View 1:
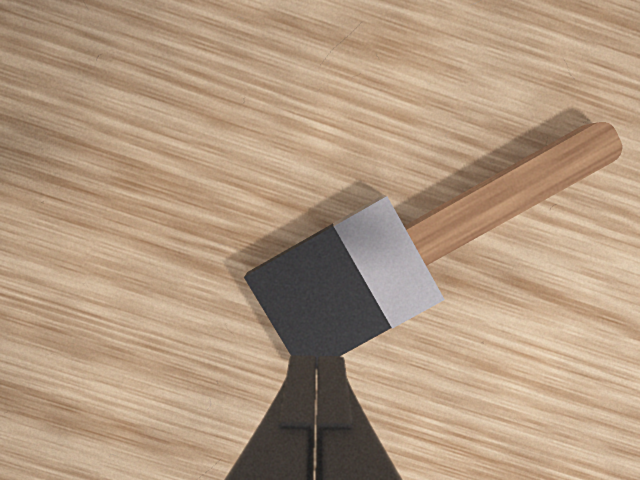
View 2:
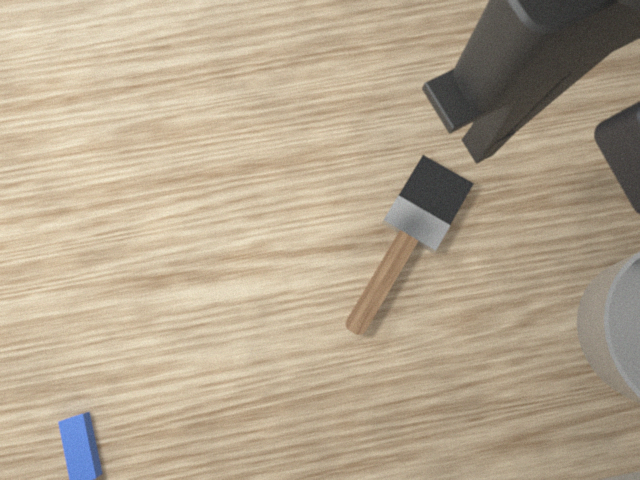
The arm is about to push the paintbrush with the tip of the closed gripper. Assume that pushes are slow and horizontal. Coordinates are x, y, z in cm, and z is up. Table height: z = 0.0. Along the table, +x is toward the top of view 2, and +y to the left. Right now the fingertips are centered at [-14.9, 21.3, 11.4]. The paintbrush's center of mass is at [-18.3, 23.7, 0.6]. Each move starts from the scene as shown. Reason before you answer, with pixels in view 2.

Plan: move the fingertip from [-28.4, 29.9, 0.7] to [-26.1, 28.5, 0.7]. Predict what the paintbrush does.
Center of mass: [410, 231]
Path: [341, 349] to [357, 321]
The line of the push goes through the center of mass.
That leaves almost no lever to turn it.
Answer: It slides along with almost no turn.

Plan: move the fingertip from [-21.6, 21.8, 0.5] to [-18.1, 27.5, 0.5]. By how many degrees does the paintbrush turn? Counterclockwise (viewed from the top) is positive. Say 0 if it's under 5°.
Center of mass: [410, 231]
Path: [433, 268] to [367, 229]
Looking along the push, its line passes 1.8 cm left of the center of mass.
Pushing on the left turns it clockwise.
Answer: -40
